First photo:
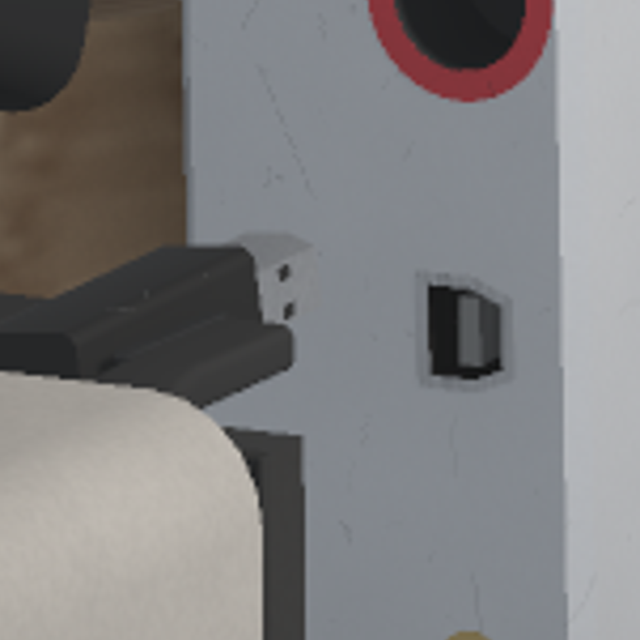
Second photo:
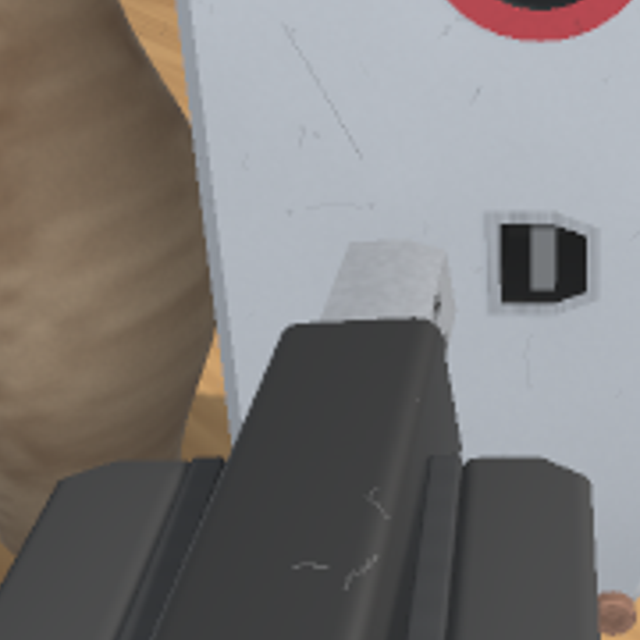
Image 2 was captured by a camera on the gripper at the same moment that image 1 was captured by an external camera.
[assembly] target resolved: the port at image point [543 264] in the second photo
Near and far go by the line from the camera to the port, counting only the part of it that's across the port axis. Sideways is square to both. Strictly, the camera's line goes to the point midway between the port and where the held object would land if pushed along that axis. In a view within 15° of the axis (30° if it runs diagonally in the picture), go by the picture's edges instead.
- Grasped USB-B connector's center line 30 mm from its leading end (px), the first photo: (100, 366)
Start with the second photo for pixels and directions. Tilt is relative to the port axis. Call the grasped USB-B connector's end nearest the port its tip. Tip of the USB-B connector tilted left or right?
Right
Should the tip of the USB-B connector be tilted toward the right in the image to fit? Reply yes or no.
no
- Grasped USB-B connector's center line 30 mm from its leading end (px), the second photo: (306, 619)
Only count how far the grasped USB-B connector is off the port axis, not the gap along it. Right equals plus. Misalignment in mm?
-11.3 mm
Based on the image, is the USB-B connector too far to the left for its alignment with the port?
Yes
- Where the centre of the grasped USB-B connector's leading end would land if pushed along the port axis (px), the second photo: (428, 184)
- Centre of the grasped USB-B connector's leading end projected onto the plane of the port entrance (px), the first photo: (369, 237)
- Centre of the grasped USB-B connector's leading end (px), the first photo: (287, 274)
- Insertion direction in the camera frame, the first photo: [0.46, -0.07, 0.88]
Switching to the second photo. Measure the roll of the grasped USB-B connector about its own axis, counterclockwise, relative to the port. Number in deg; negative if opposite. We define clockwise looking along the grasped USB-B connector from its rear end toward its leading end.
6
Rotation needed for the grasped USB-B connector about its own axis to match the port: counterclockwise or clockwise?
Clockwise
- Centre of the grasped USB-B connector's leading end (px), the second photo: (405, 281)
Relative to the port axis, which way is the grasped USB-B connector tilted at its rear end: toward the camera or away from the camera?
Away
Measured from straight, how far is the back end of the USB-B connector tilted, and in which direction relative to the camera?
3°, away from the camera
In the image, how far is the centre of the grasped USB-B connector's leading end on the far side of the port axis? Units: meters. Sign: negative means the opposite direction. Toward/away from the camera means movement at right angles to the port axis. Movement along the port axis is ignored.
-0.0066
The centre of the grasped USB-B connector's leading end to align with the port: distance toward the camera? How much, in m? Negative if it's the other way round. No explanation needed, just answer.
-0.0066
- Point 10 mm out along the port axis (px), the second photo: (540, 329)
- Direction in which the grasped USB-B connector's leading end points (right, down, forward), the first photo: [0.50, -0.12, 0.86]
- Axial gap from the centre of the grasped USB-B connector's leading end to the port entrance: 0.0154 m
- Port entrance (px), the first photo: (465, 333)
